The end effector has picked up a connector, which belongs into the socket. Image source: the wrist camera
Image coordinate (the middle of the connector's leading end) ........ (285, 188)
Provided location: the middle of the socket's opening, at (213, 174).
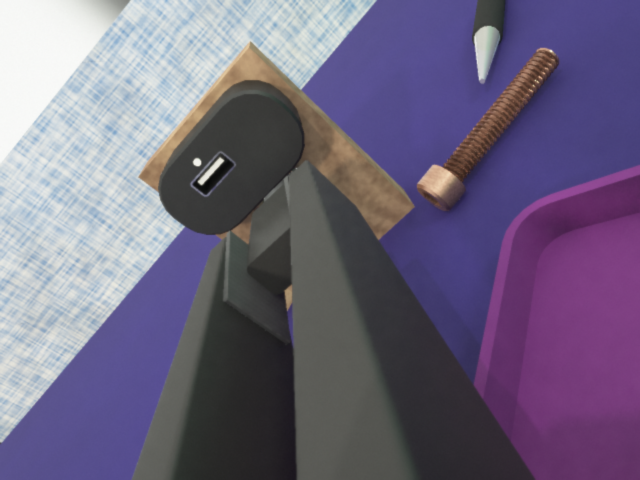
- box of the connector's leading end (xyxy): [263, 167, 308, 209]
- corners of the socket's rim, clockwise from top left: (220, 152), (235, 164), (205, 195), (191, 184)
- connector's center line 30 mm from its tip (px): (287, 240)
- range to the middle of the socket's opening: 14.4 cm
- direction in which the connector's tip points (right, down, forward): [-0.07, -0.46, 0.88]
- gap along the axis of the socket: 10 mm
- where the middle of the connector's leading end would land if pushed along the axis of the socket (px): (284, 174)

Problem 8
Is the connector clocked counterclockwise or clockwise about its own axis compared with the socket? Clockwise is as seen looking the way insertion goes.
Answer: clockwise

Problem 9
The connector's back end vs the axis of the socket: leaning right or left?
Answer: left

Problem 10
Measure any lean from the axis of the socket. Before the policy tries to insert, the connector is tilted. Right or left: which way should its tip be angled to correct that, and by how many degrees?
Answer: Left, 1.7 degrees

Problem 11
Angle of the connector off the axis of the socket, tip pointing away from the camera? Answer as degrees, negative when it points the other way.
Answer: 0.7

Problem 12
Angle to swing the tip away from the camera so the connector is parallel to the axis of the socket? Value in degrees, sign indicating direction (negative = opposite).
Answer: -0.7
